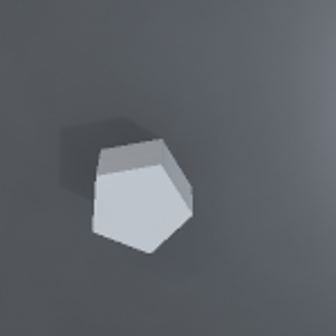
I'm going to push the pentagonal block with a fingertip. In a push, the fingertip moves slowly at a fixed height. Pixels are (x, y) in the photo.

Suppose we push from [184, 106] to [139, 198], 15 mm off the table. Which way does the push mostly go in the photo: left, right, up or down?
down

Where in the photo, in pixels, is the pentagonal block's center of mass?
[139, 195]

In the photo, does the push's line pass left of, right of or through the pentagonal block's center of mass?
Through it

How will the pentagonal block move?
It slides along with almost no turn.
